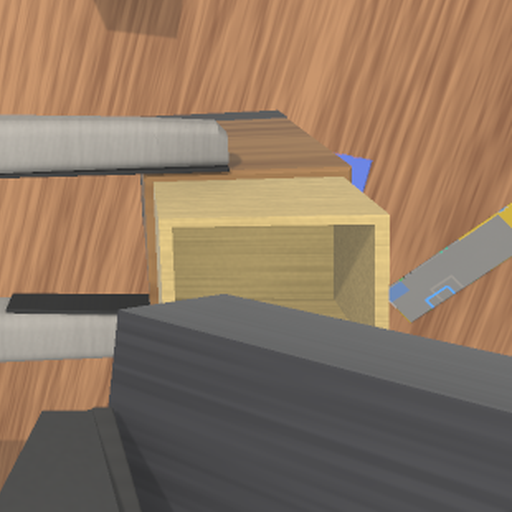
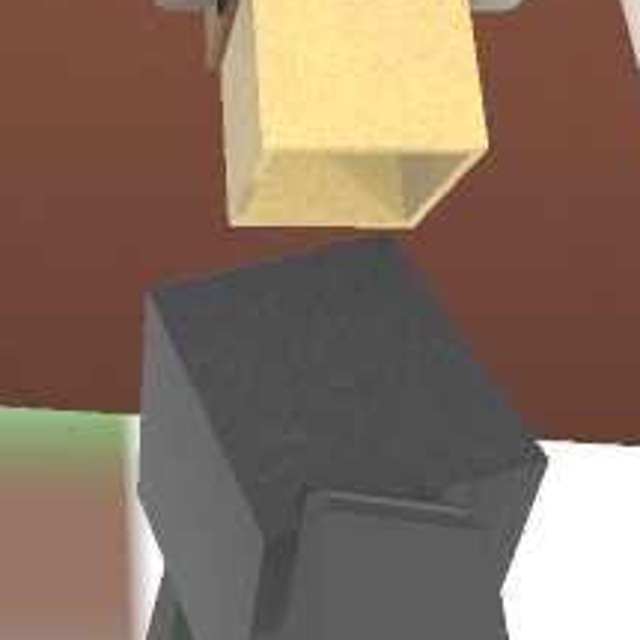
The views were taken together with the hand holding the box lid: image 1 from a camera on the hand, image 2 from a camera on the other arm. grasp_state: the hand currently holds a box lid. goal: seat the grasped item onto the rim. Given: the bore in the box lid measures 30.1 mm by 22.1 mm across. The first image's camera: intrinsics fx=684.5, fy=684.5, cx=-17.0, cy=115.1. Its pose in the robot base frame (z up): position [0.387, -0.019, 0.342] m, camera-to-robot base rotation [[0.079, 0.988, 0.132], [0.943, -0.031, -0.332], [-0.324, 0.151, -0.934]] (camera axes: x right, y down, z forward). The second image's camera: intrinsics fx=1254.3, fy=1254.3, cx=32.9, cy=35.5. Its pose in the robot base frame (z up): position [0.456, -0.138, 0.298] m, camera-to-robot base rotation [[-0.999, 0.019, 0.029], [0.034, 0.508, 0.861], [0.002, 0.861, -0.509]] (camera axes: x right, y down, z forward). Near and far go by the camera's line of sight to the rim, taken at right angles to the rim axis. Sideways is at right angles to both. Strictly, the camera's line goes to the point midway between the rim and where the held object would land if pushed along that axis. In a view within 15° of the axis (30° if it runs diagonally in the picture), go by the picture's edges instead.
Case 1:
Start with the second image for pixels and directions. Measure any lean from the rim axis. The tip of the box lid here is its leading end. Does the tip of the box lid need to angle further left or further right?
Further right
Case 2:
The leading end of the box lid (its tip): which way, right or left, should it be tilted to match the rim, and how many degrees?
Right, 22°
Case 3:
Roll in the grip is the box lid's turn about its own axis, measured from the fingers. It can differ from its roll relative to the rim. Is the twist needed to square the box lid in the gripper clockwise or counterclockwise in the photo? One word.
counterclockwise
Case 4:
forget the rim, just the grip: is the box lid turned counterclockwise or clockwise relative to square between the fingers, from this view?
clockwise
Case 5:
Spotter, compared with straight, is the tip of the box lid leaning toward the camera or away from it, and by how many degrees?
Away from the camera, 27°
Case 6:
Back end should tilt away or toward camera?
away
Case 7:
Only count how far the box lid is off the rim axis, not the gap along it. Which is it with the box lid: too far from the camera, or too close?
Too far from the camera, 4.0 mm.
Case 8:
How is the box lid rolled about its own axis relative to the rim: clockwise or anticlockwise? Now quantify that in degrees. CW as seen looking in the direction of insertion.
Clockwise, 5°
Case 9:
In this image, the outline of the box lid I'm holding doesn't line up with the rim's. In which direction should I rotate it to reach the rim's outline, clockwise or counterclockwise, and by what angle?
Counterclockwise, 5°.
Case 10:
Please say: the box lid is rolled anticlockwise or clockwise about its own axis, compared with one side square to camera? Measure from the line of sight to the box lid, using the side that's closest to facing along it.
Clockwise
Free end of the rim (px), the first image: [271, 291]
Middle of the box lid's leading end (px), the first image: [359, 438]
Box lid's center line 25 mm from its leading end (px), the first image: [287, 500]
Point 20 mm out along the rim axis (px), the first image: [309, 366]
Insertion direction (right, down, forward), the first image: [0.20, -0.16, 0.97]
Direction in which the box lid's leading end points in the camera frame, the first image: [0.66, 0.13, 0.74]
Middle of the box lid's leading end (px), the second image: [254, 368]
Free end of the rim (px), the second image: [345, 191]
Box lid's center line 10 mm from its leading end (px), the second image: [295, 445]
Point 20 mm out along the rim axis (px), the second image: [362, 383]
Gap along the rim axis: 17.7 mm
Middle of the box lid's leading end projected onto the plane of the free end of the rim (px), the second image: [245, 205]
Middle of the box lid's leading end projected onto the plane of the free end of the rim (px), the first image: [317, 359]
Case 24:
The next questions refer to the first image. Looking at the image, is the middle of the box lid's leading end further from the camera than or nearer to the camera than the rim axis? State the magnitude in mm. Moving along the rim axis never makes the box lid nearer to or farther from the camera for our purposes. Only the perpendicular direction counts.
Further, 11.4 mm
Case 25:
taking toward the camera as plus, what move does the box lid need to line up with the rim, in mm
+11.4 mm
